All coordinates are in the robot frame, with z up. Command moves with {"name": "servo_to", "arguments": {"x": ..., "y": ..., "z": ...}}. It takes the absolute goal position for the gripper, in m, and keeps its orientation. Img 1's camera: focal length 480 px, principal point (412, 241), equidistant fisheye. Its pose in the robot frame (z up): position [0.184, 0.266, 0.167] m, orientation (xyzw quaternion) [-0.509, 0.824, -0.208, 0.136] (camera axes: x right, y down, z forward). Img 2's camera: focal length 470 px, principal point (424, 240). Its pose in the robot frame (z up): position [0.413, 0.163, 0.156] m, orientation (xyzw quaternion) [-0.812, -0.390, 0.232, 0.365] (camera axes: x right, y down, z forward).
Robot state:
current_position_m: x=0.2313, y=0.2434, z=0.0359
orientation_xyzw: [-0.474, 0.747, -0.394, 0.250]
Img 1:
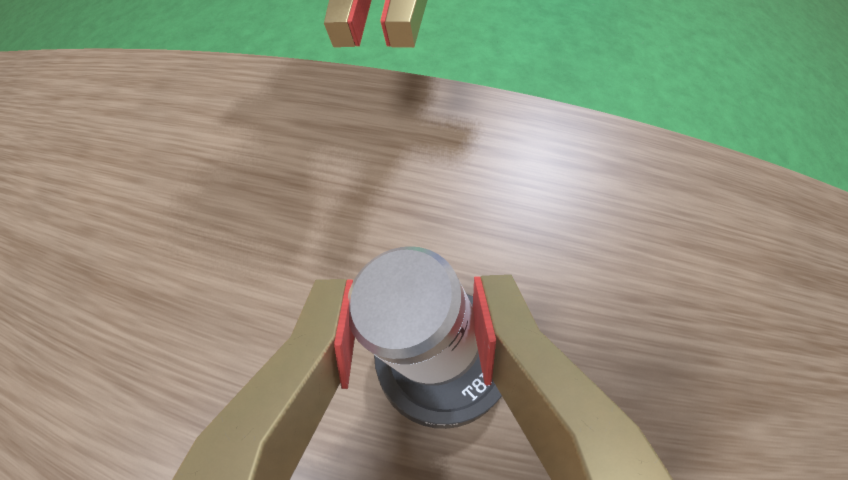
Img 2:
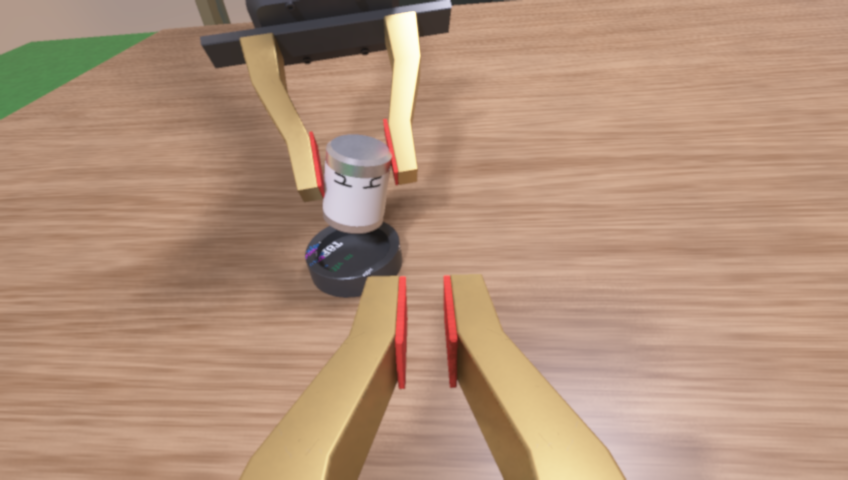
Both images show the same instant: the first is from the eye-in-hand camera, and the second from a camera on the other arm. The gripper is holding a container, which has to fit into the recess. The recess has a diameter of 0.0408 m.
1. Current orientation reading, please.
[-0.474, 0.747, -0.394, 0.250]
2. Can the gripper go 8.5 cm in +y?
{"name": "servo_to", "arguments": {"x": 0.2313, "y": 0.3284, "z": 0.0359}}
